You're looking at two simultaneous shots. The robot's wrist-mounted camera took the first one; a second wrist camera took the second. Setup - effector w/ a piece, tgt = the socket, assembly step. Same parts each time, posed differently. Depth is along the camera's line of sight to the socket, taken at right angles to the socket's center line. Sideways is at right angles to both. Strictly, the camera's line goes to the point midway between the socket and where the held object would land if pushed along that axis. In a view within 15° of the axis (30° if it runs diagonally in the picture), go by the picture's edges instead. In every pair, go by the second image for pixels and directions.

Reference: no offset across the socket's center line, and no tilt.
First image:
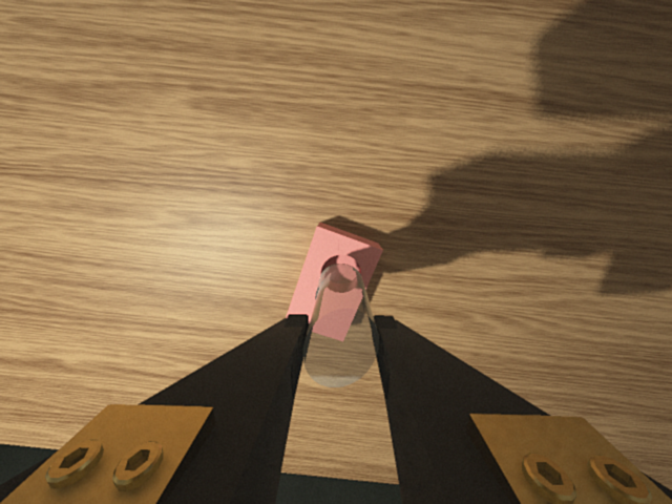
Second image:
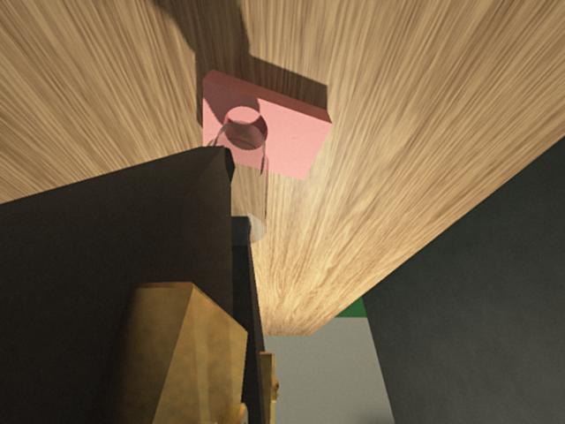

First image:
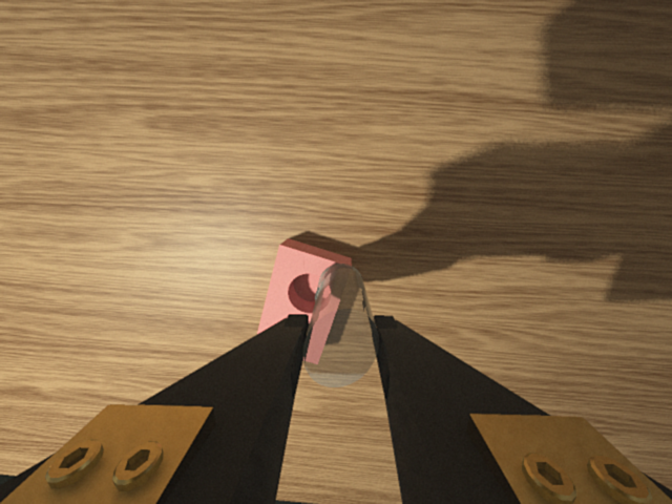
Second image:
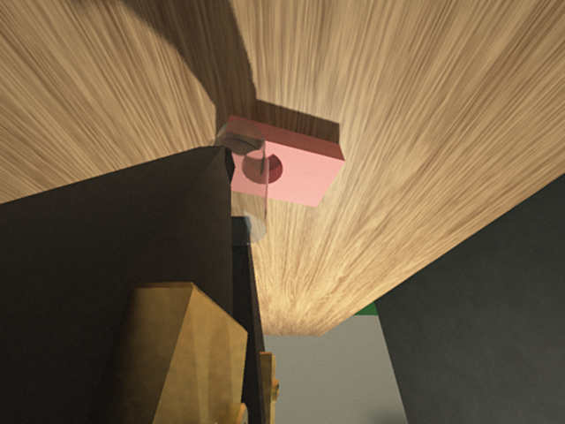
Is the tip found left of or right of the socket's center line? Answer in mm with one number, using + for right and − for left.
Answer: -12.8
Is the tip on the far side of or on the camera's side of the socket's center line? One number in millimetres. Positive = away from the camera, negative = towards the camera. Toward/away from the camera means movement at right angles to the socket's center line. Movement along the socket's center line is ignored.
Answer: -14.3
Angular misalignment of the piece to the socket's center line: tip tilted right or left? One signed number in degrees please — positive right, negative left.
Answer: -1
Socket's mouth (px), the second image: (262, 168)
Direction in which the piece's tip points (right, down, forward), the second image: [0.00, -0.76, 0.65]

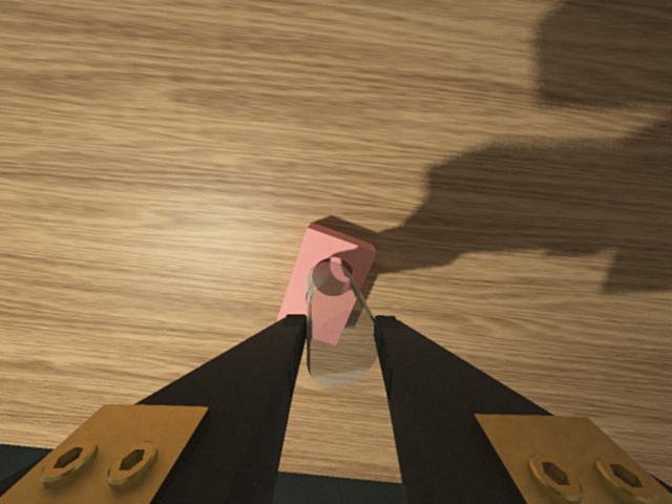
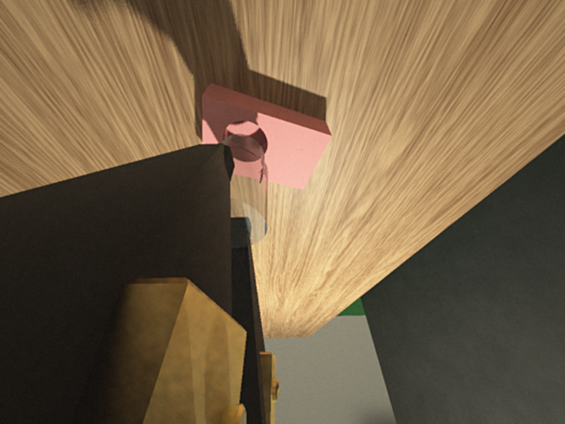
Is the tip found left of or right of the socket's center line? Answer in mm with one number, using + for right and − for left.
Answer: -0.5
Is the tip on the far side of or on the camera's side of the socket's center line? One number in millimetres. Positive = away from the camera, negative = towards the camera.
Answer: 2.7
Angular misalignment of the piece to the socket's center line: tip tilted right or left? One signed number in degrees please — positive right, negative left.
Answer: 3
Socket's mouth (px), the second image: (245, 143)
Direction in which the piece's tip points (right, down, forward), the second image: [-0.03, -0.65, 0.76]

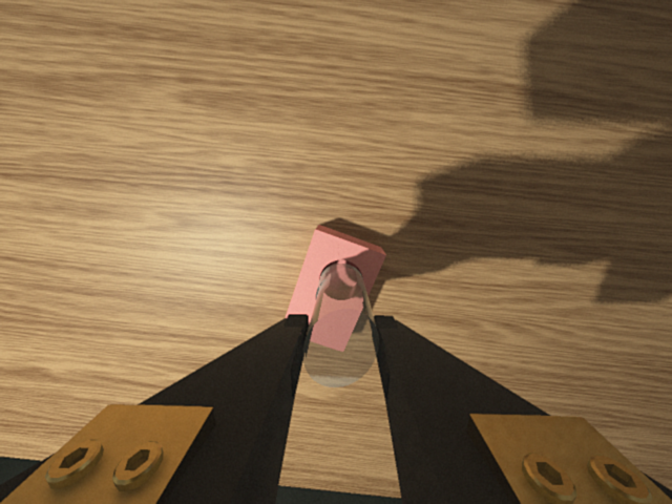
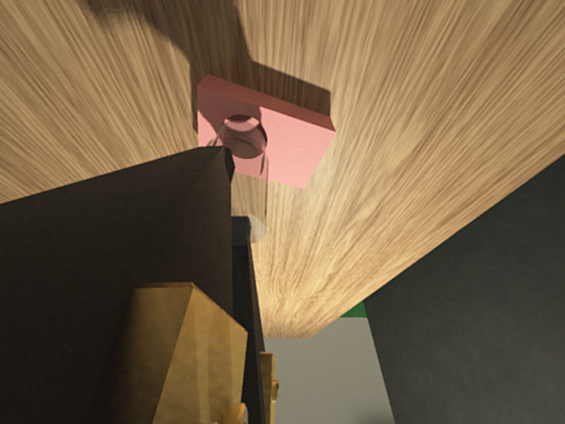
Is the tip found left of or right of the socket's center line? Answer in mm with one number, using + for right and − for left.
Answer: -0.3
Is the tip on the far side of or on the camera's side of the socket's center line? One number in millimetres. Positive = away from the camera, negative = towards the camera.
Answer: -0.1
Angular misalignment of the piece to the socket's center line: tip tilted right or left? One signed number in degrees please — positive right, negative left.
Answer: 0
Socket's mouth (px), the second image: (243, 138)
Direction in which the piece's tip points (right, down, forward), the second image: [0.00, -0.76, 0.64]
